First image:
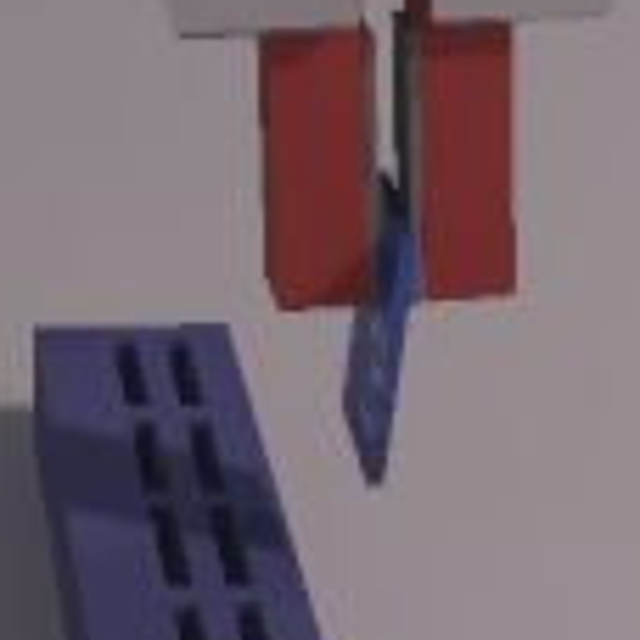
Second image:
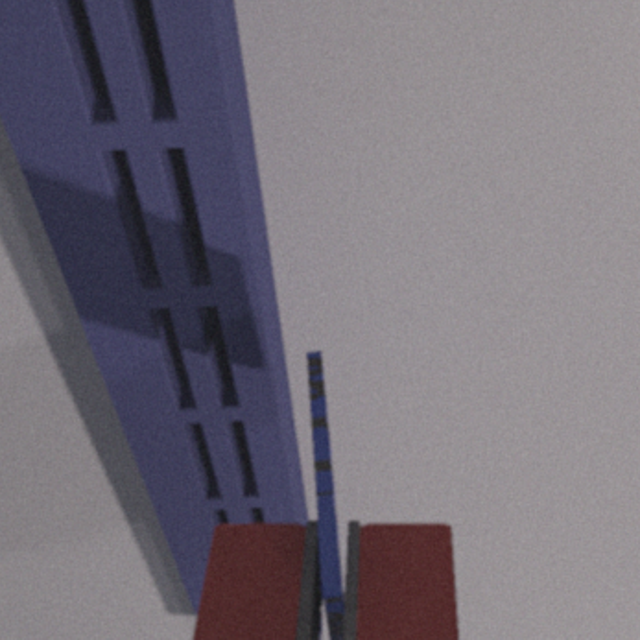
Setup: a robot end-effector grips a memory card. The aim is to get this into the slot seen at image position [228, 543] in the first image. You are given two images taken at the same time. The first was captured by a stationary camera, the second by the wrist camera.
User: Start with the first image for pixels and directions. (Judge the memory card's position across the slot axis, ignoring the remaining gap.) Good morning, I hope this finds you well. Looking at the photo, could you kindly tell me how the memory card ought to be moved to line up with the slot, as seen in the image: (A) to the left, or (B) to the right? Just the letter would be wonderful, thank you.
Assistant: A
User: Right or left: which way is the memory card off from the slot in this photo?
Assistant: It's off to the right.
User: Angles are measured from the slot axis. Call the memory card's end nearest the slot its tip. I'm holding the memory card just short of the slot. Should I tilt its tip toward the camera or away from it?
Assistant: Toward the camera.
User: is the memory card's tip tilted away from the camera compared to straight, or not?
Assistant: yes
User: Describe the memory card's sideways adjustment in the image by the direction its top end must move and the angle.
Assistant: Left, 5°
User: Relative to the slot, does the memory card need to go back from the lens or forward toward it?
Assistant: Forward toward the lens, 5.7 mm.
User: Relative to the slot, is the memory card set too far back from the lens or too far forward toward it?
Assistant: Too far back from the lens, 5.7 mm.
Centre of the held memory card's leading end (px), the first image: (361, 446)
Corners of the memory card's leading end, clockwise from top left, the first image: (340, 405), (357, 407), (383, 489), (366, 488)
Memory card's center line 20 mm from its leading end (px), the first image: (382, 297)
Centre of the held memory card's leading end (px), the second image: (319, 400)
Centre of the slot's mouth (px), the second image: (219, 360)
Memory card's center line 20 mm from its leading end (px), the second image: (330, 535)
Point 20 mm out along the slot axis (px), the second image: (202, 474)
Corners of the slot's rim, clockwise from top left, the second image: (196, 308), (216, 307), (238, 407), (221, 407)
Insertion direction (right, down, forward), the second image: [-0.06, -0.63, 0.78]
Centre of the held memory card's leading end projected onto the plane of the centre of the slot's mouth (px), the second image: (320, 341)
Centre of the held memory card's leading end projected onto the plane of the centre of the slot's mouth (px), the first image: (358, 529)
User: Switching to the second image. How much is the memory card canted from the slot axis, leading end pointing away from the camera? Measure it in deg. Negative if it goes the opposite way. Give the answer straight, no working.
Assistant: -2
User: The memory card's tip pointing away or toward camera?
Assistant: toward
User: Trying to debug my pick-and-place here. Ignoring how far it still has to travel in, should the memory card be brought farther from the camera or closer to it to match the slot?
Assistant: Farther
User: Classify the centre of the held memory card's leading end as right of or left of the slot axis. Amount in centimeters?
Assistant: 1.57 cm right
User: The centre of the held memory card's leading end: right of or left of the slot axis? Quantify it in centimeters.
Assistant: 1.57 cm right
